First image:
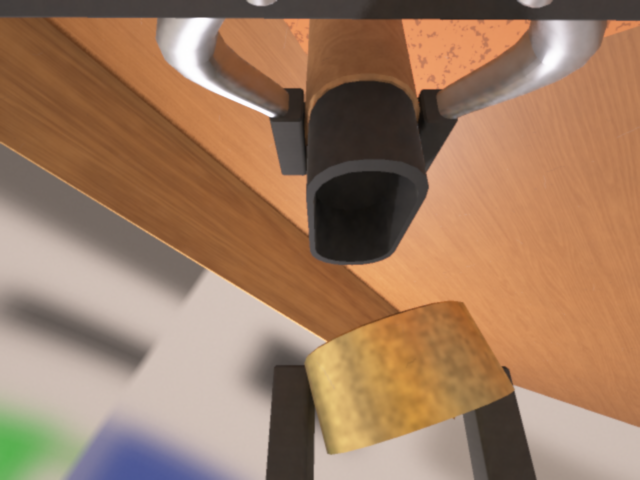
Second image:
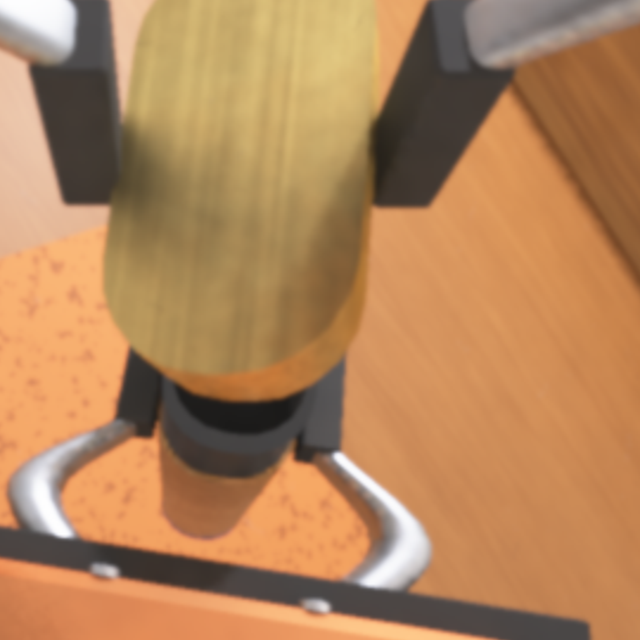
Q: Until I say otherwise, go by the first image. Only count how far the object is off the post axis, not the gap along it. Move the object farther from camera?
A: No
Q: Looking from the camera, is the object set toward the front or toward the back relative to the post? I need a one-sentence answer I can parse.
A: It is set toward the back.
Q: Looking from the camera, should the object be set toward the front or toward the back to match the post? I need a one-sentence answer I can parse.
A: It should be set toward the front.
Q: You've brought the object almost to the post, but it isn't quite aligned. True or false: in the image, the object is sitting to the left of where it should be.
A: False
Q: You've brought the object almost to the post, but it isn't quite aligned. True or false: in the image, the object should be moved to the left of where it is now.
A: True
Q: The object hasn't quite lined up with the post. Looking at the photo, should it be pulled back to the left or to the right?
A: It should be pulled back to the left.
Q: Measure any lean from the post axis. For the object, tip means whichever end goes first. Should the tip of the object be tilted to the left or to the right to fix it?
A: The tip should be tilted to the right.
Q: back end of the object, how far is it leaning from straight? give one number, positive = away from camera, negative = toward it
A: -4°
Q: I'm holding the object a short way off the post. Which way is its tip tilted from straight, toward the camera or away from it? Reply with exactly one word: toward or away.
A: away
